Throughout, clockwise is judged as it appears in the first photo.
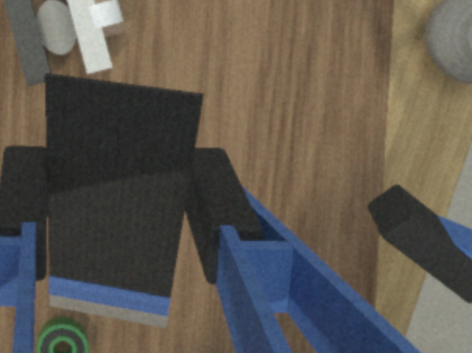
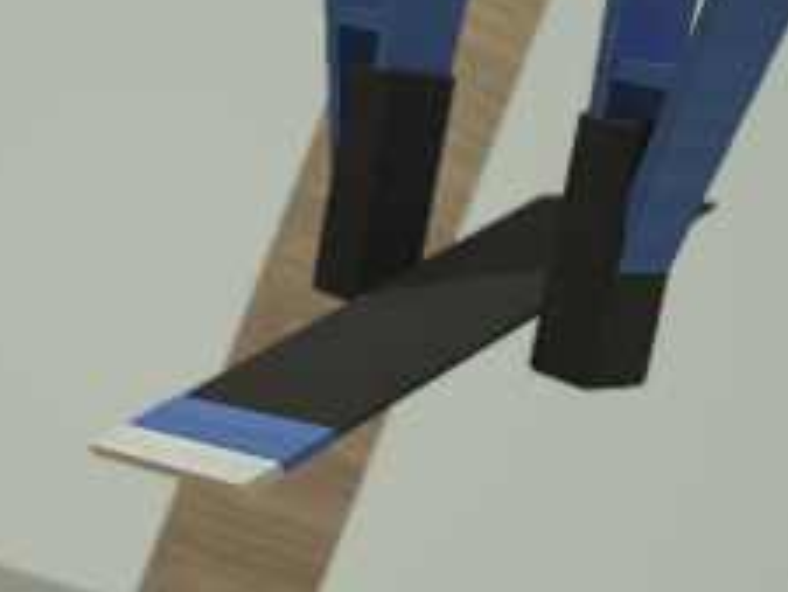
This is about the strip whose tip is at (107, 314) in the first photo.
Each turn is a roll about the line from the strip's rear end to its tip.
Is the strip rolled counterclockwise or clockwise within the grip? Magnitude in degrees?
clockwise, 11°
